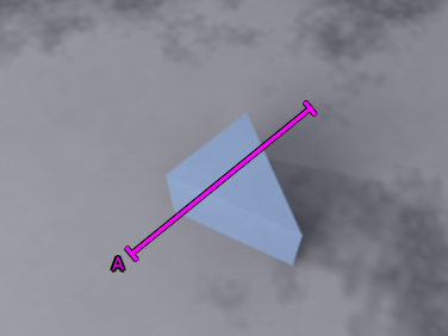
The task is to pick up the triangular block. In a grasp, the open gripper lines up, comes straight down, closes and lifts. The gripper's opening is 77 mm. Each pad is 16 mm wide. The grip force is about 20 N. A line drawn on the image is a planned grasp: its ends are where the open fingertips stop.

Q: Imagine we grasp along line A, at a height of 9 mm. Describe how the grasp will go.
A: It's held firmly, and lifts cleanly.
